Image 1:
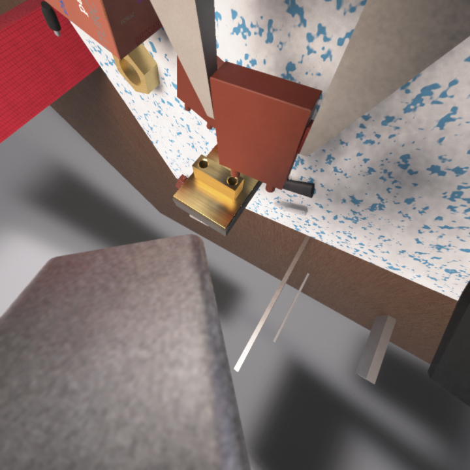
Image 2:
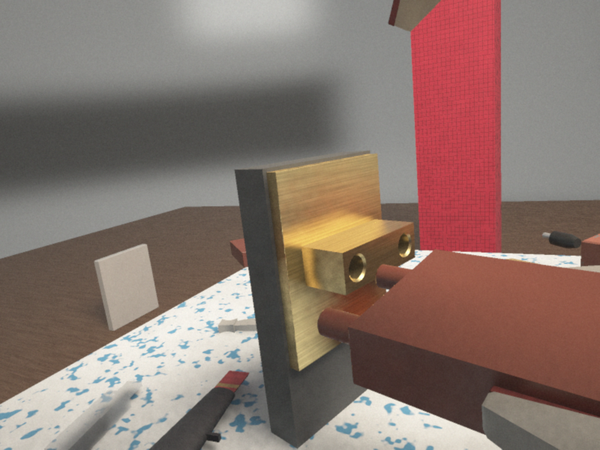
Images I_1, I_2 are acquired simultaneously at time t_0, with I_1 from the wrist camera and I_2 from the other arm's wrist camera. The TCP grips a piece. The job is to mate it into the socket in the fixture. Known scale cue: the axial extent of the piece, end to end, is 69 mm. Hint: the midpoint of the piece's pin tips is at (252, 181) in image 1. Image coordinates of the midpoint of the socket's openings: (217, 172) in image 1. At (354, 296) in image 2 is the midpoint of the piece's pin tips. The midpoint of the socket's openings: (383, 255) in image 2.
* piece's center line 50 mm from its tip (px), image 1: (260, 122)
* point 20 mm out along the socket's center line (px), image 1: (216, 156)
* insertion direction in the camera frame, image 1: [-0.05, 0.29, 0.96]
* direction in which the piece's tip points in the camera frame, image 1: [0.01, 0.37, 0.93]
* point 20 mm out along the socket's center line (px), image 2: (435, 263)
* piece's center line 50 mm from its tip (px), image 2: (556, 344)
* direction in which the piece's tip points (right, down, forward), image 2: [-0.78, -0.10, 0.61]
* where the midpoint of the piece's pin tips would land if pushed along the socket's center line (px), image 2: (324, 288)
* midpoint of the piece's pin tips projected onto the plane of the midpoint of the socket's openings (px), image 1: (250, 189)
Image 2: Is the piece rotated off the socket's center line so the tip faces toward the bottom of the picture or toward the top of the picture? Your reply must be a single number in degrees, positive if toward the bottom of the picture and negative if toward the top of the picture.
0
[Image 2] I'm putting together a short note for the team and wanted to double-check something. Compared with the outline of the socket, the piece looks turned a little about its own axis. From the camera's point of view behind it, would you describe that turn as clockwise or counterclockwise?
Counterclockwise
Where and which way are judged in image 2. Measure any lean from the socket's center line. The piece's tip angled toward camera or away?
toward
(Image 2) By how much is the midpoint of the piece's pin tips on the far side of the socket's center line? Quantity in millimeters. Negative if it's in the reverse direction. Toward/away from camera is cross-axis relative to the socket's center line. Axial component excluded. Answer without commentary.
-28.8
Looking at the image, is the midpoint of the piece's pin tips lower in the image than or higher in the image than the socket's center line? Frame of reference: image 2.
lower
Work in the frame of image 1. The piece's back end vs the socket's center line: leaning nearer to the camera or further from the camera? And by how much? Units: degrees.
further, 5°
